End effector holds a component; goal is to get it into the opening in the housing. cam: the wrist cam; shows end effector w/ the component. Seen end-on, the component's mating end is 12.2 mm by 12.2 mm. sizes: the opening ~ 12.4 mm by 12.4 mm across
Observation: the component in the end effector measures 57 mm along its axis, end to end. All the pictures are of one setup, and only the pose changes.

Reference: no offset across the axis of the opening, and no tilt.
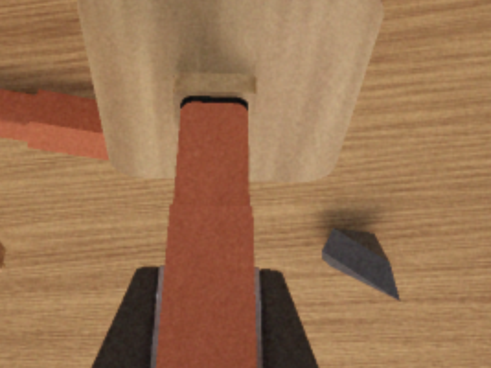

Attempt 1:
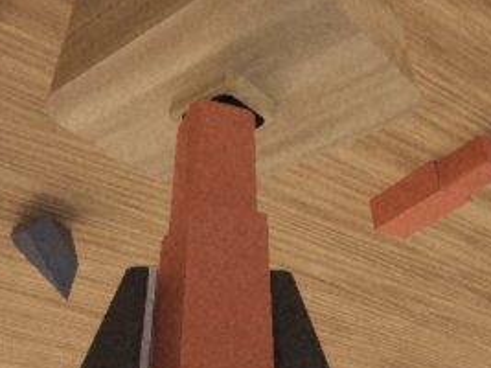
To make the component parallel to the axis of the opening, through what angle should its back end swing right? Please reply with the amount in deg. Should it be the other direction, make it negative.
0
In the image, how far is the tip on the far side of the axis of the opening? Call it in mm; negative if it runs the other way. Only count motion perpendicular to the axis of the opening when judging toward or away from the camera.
-0.2
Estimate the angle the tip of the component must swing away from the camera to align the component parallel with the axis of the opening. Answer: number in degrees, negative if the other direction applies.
0
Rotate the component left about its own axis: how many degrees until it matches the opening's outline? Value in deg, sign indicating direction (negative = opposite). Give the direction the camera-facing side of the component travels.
-28
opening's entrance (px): (223, 119)
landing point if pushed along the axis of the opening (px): (215, 119)

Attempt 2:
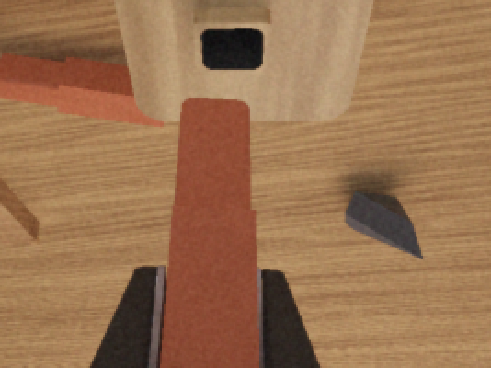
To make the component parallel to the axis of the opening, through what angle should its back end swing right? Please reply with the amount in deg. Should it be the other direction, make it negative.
0
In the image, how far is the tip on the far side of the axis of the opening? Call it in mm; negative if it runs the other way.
1.2
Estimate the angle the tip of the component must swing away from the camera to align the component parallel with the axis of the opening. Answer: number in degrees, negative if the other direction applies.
4
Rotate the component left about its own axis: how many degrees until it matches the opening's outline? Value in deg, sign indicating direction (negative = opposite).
7
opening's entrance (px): (232, 49)
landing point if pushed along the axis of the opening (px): (215, 53)

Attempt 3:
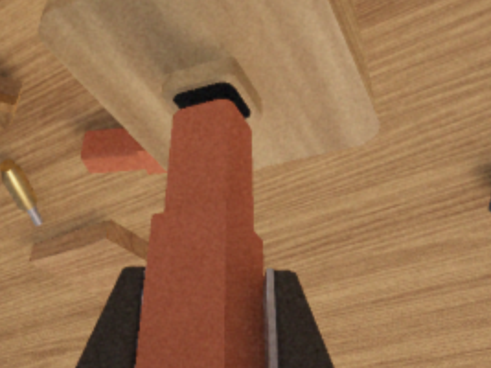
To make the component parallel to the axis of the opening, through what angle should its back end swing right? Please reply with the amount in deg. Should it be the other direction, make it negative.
0
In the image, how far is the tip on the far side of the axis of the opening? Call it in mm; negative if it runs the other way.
0.0
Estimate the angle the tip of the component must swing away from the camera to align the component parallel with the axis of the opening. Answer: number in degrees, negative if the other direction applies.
0
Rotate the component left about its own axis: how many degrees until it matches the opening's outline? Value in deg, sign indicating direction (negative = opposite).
0
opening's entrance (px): (212, 106)
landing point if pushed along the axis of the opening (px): (213, 106)

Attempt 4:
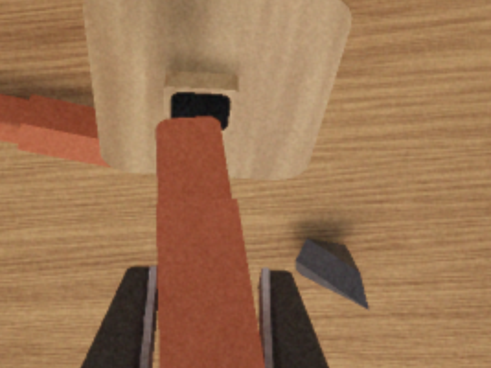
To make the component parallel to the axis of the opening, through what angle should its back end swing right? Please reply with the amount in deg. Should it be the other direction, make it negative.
-6
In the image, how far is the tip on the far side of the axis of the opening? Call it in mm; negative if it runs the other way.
-3.4
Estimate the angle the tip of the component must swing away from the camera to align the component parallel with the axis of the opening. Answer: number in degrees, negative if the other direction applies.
-9
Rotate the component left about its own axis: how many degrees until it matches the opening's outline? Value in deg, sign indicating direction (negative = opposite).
-2
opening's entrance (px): (200, 112)
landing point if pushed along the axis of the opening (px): (190, 101)

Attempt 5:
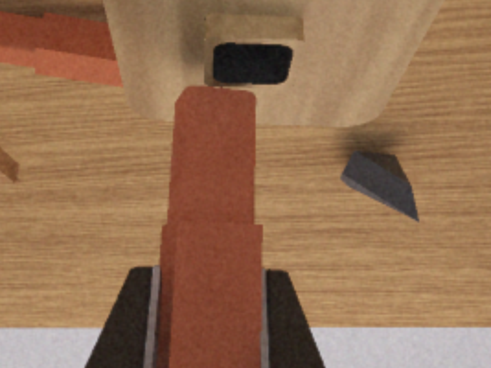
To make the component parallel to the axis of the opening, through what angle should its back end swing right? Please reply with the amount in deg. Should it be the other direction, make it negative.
1
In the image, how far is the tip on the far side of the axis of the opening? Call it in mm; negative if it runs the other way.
8.2
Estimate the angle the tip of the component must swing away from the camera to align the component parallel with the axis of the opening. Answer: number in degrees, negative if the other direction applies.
12
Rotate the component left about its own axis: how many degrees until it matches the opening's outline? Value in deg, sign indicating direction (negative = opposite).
13
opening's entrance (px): (251, 64)
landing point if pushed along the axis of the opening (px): (214, 89)

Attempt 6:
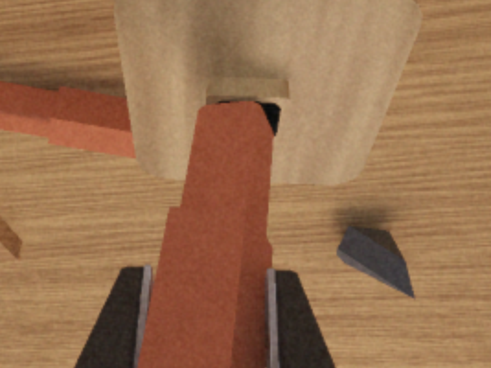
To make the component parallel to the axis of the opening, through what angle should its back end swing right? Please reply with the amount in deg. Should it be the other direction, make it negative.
5
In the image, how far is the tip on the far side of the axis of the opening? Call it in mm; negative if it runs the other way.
-0.9
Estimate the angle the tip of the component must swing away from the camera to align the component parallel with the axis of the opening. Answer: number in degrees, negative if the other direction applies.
0
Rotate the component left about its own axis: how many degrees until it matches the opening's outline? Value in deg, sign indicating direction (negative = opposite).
-20
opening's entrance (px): (245, 121)
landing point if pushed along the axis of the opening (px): (236, 118)

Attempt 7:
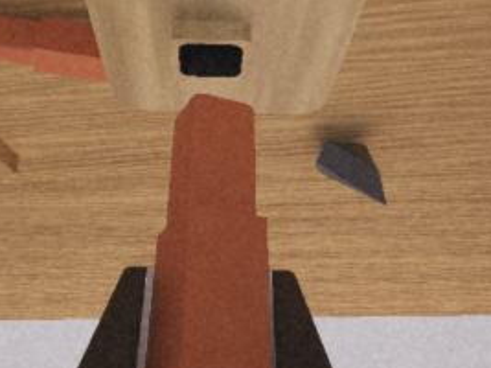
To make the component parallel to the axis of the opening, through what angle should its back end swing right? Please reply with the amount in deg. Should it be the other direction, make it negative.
0
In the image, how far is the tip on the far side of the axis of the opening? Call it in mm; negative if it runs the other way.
-1.1
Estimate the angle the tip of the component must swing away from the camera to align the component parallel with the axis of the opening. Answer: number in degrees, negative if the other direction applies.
-4
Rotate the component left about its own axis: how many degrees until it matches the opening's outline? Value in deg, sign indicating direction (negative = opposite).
22
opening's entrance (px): (210, 61)
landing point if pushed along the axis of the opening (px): (215, 58)
